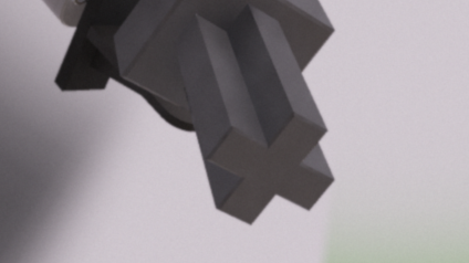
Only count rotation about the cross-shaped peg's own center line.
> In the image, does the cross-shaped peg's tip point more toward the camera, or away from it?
Toward
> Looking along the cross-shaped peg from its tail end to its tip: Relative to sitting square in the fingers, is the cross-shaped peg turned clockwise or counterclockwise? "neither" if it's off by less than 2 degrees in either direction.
Counterclockwise
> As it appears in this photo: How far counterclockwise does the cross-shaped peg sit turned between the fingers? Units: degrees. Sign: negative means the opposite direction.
-12.9
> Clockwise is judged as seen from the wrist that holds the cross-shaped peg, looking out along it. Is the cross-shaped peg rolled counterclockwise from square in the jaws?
Yes
